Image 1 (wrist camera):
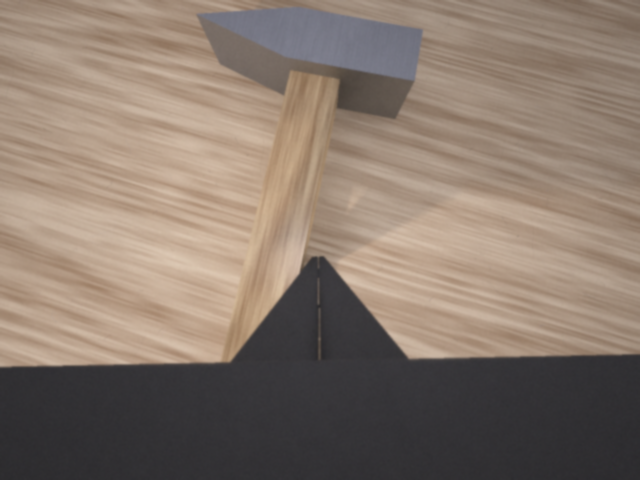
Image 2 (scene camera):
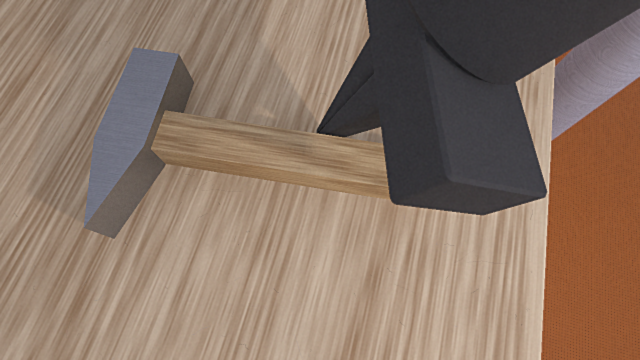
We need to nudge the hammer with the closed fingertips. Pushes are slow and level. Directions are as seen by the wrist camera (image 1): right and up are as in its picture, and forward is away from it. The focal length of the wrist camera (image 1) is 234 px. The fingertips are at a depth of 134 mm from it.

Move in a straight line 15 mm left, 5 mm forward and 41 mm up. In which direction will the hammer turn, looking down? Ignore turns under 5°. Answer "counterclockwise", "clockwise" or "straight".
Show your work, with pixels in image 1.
The push goes from [318, 263] to [293, 194].
In image 1, it goes mostly up.
The center of mass is at [323, 78]. Projected to the push's height, it's at [323, 92].
The push's line passes left of the center of mass.
Pushing up, left of the center of mass, turns it clockwise.
Answer: clockwise

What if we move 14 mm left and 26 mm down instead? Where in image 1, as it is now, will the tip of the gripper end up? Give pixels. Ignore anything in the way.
[294, 309]

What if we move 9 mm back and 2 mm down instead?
[318, 268]

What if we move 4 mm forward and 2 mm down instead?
[319, 265]
